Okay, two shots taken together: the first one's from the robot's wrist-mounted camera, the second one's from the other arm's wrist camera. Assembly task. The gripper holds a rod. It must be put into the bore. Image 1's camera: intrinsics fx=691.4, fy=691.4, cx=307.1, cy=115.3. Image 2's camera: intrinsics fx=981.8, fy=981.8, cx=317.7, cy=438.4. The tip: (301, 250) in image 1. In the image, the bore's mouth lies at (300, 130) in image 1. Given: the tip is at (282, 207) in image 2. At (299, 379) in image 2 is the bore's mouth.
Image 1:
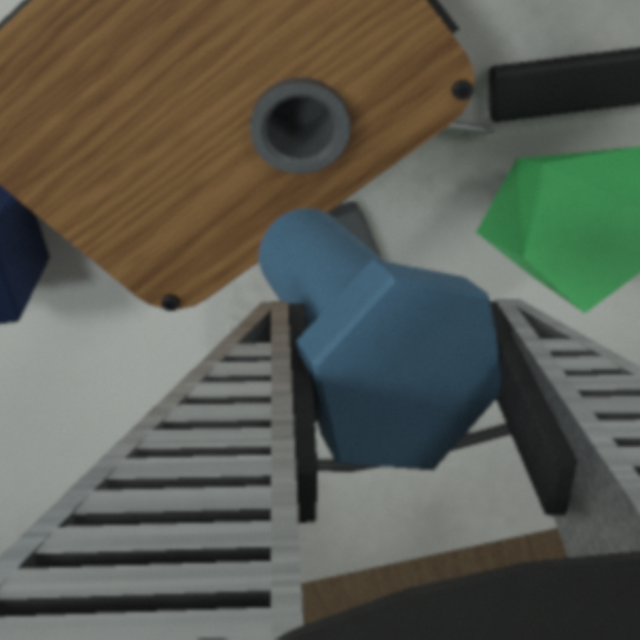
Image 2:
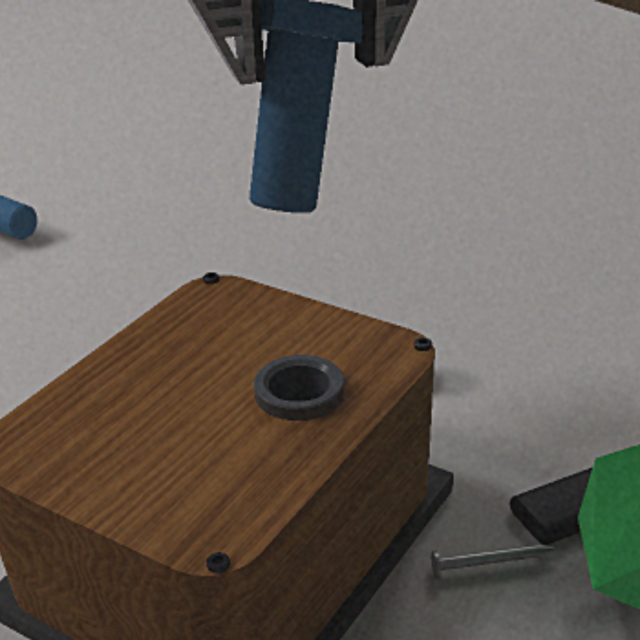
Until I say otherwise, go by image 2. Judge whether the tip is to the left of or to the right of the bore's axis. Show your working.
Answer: Tip at (282, 207), bore at (299, 379)
Gap along the axis ≈ 45.1 mm
Pushed straight in, it lands at (292, 379)
Its miss has a component of 6.7 px to the left
Scale that way ≈ 4.14 px/mm
Offset = 6.7 / 4.14 = 1.6 mm
=> Left
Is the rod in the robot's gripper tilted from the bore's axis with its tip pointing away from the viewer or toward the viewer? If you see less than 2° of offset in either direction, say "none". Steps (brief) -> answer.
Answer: If it were straight, the rod would be seen about 64° from end-on
It's seen about 83° from end-on
Its tail end leans 83 - 64 = 19° away from the viewer, so its tip points toward the viewer
=> Toward
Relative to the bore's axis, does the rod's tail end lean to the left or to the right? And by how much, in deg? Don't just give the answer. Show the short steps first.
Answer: Tip at (282, 207)
30 mm back along its center line: (300, 57)
If it were straight, that would be at (273, 64)
The difference has a component of 27.5 px to the right
At about 5.07 px/mm, that's 27.5 / 5.07 = 5.4 mm
Its tail end leans asin(5.4 / 30) = 10° that way, so its tip points to the left
=> Right, 10°
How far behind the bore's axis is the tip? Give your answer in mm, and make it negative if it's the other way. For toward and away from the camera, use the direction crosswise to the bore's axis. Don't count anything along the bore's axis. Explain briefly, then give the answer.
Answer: Image 2: tip at (282, 207), bore at (299, 379)
Image 1: tip at (301, 250), bore at (300, 130)
Let g be the gap along the axis, d the offset away from image 2's camera, and s the offset to the right in image 2
s ≈ -1.6 mm
In image 2 it looks 36.6 mm out along the axis: 0.81 g + 0.59 d = 36.6
In image 1 it looks 18.9 mm out along the axis: 0.44 g - 0.85 d + 0.3 s = 18.9
Solving: g = 44.9 mm, d = 0.4 mm
=> +0.4
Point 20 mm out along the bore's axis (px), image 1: (304, 176)
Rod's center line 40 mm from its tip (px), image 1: (415, 378)
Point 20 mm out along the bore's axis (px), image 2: (295, 309)
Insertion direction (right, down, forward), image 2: [0.03, 0.77, 0.64]
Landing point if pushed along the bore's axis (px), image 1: (294, 127)
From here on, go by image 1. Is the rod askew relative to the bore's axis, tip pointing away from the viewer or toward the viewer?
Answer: Away
